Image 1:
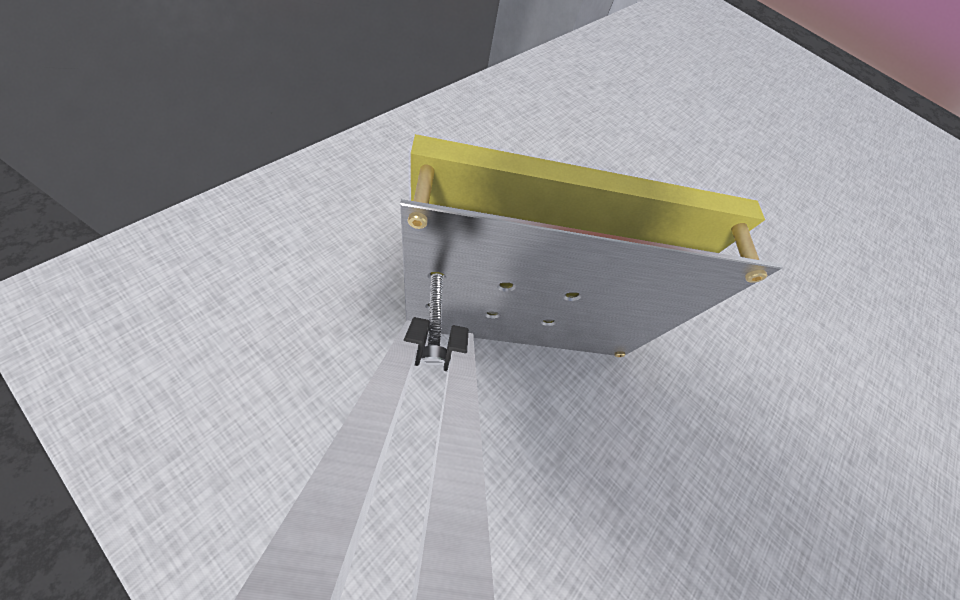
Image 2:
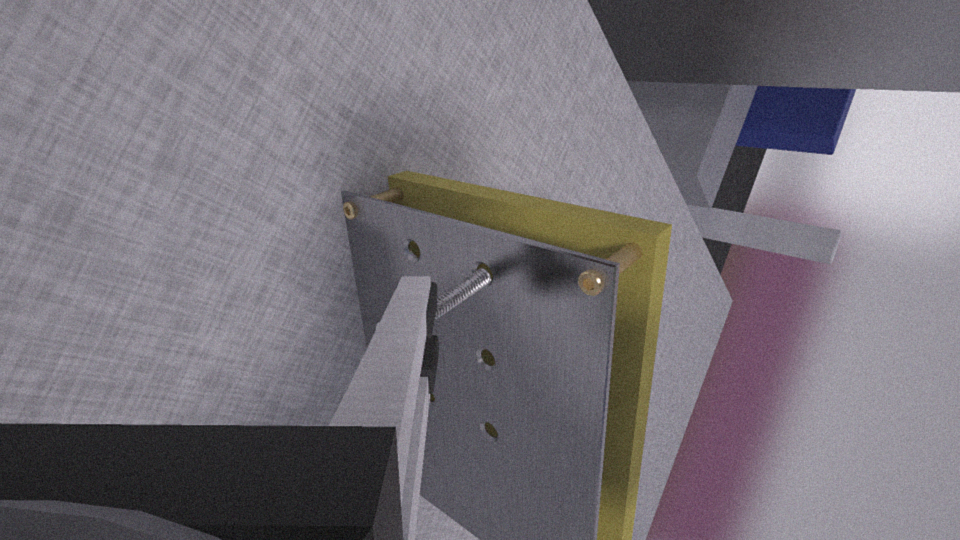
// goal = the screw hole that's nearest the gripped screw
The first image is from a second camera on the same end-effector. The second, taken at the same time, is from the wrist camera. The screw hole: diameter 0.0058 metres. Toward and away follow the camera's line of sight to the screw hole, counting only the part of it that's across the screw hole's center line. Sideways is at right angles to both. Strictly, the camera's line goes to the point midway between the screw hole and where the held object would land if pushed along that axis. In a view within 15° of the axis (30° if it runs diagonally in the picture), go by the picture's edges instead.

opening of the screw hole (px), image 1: (436, 276)
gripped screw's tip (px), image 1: (437, 276)
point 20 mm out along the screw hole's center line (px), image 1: (430, 321)
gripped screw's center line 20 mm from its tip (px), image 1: (435, 322)
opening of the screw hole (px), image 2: (482, 274)
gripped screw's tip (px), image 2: (484, 276)
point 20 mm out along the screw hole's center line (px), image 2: (431, 302)
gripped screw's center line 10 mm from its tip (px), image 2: (460, 292)
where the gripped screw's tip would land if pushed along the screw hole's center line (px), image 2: (485, 275)
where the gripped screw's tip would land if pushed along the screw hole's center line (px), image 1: (437, 275)
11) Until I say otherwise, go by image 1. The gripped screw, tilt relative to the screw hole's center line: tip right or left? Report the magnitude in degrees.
5° left
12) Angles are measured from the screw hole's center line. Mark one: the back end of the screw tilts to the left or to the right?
right
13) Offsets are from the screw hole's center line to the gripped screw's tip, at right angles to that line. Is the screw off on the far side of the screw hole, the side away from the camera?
No
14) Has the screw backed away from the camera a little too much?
No
